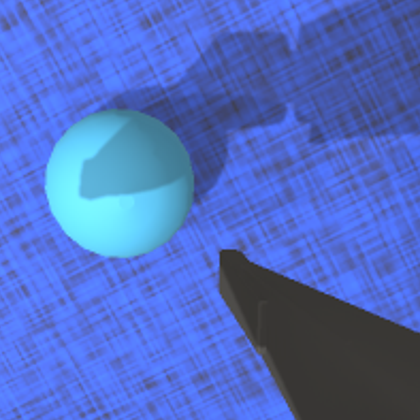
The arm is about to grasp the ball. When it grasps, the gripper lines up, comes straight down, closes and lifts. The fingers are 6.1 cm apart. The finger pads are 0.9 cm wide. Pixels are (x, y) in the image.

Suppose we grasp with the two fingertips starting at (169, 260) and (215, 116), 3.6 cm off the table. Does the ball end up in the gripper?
No
